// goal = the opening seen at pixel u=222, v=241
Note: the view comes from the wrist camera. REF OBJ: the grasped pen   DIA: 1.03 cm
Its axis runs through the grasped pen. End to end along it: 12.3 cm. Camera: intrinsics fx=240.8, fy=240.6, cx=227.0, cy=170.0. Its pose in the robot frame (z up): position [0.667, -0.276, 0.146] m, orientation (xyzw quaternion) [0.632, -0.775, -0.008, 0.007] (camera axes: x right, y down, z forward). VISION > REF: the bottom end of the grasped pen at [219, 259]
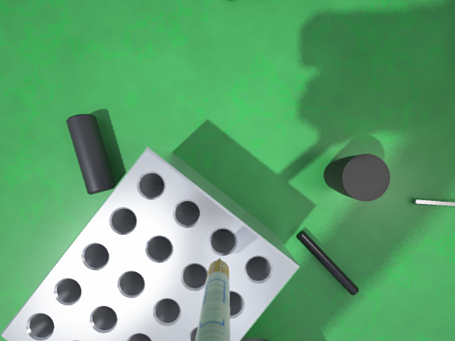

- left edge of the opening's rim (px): [210, 240]
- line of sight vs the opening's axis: 18°
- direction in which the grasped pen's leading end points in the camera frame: [0.00, -0.02, 1.00]
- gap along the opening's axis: 2.8 mm
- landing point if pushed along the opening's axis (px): [219, 257]
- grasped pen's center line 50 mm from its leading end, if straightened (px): [214, 315]
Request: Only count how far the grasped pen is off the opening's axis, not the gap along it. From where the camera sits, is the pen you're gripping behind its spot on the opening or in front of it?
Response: Behind
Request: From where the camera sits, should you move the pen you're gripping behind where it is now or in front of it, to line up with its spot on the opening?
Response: In front
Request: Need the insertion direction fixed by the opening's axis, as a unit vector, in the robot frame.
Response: [0.00, 0.00, -1.00]
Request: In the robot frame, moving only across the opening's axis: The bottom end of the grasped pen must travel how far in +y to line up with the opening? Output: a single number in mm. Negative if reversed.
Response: -3.5
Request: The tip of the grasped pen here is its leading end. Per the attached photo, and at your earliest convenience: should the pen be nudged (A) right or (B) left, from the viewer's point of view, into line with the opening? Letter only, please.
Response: A
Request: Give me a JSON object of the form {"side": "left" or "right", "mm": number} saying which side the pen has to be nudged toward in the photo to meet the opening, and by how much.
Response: {"side": "right", "mm": 1.1}
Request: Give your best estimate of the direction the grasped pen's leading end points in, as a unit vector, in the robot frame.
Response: [0.00, 0.00, -1.00]
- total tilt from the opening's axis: 0°
